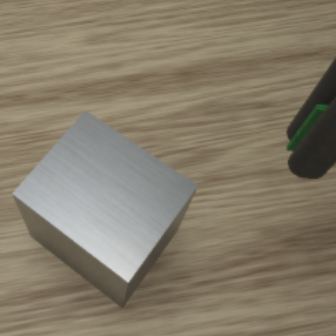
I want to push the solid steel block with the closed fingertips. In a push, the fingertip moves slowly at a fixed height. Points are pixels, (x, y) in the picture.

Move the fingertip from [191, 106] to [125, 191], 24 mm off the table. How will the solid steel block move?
It slides along with almost no turn.
